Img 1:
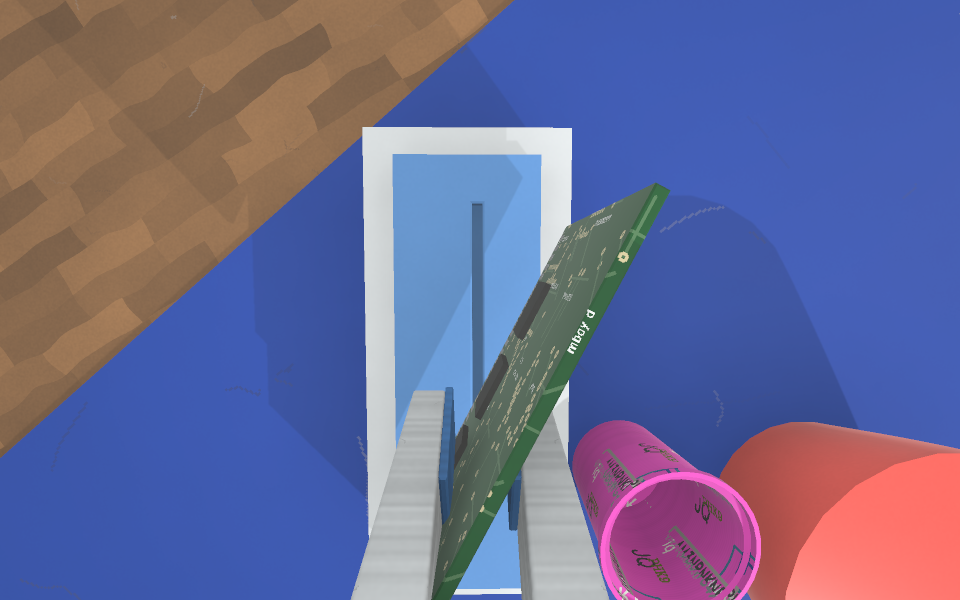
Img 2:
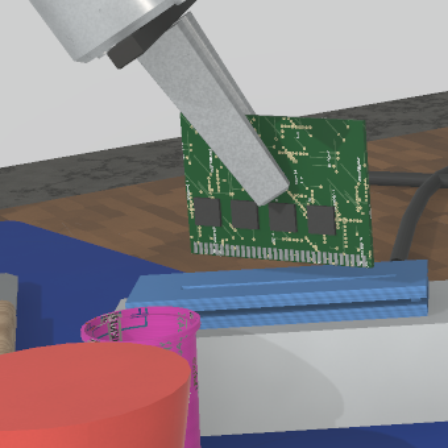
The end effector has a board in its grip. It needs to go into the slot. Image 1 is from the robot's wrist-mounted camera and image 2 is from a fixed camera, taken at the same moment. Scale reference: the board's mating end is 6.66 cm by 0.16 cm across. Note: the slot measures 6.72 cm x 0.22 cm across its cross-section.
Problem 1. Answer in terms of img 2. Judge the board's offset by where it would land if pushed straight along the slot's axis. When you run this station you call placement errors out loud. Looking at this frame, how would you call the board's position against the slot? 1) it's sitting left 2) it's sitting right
1
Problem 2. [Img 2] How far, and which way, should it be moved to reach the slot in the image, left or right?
2.1 mm right
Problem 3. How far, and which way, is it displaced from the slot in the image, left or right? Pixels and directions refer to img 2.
2.1 mm left
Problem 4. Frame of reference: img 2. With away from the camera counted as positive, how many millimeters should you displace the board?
2.0 mm
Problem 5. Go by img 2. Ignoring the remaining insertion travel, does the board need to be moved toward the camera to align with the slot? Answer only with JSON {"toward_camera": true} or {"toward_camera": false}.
{"toward_camera": false}
